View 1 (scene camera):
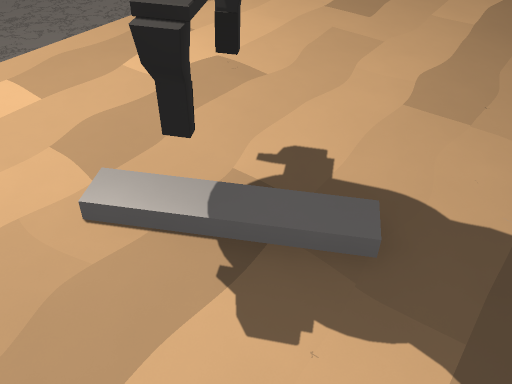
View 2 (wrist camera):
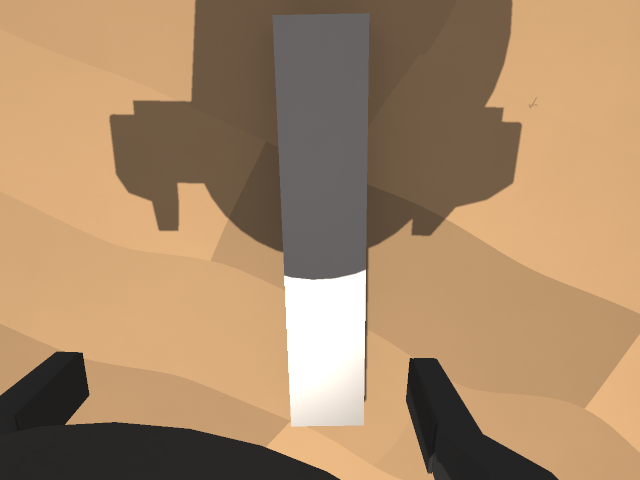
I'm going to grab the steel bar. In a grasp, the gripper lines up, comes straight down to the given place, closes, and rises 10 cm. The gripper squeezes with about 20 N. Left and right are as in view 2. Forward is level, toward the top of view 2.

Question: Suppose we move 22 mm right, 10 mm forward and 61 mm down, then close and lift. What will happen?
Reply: It's held firmly, and lifts cleanly.

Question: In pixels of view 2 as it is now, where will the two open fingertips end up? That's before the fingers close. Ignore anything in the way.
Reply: (222, 260) and (432, 264)

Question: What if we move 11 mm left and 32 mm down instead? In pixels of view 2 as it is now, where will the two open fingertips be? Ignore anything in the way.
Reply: (104, 316) and (353, 321)
